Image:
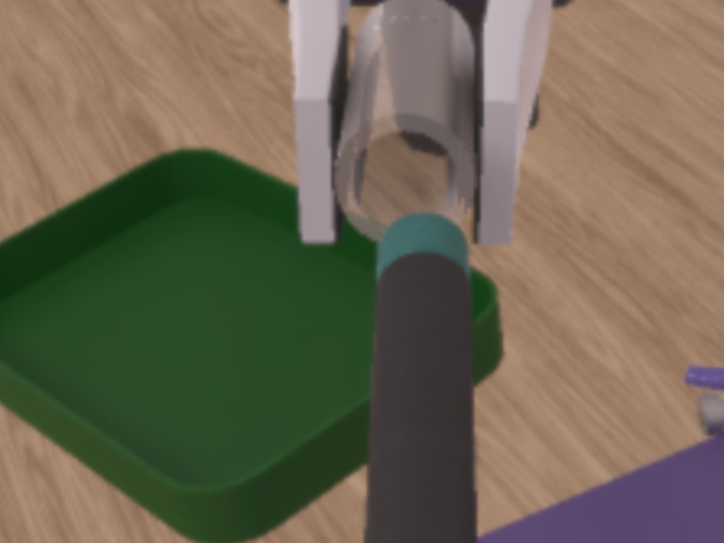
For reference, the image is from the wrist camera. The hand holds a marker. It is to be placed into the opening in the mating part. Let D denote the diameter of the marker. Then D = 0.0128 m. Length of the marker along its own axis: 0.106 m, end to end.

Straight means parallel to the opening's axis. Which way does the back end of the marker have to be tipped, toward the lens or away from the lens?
Toward the lens
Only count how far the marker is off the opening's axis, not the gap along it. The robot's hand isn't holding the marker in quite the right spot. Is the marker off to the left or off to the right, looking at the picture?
It's off to the right.
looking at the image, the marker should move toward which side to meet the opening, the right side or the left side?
the left side
